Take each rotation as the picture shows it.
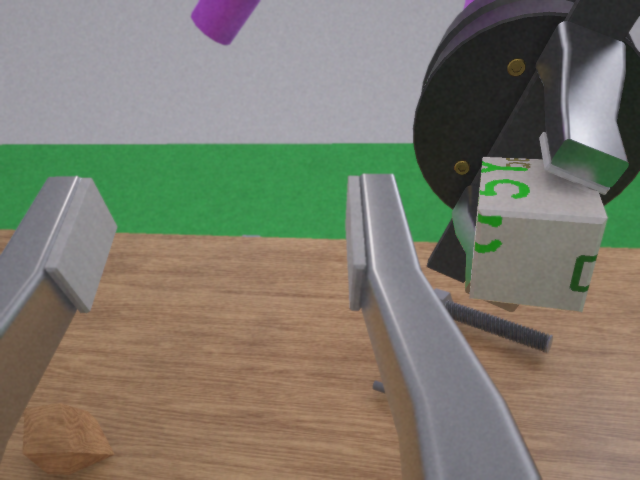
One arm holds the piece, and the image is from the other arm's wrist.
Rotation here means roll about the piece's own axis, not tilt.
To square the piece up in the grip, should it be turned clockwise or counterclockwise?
Clockwise
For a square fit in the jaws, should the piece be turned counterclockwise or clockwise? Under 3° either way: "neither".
Clockwise
